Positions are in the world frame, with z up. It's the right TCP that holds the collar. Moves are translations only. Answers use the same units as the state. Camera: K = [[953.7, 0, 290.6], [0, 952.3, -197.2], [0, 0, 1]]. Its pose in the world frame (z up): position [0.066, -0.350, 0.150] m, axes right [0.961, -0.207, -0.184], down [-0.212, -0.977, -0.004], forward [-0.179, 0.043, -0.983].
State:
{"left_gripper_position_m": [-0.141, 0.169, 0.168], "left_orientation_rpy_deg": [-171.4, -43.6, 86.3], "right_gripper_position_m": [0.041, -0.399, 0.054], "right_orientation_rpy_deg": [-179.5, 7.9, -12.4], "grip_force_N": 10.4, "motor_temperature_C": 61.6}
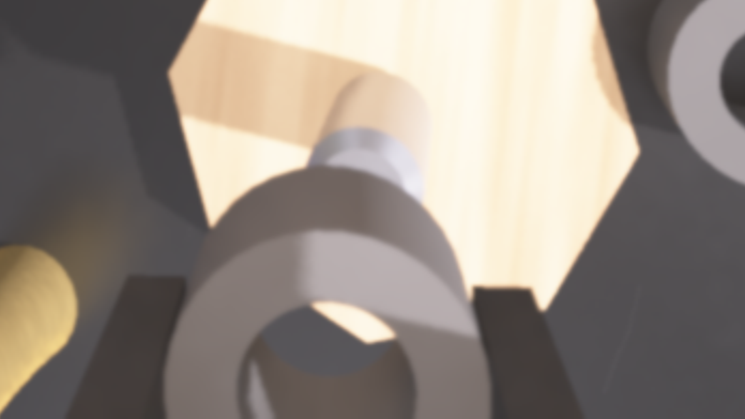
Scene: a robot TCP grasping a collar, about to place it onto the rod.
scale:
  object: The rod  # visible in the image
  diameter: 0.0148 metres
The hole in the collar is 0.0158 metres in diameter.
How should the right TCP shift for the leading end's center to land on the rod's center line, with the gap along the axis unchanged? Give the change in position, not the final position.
[0.003, 0.005, 0.000]
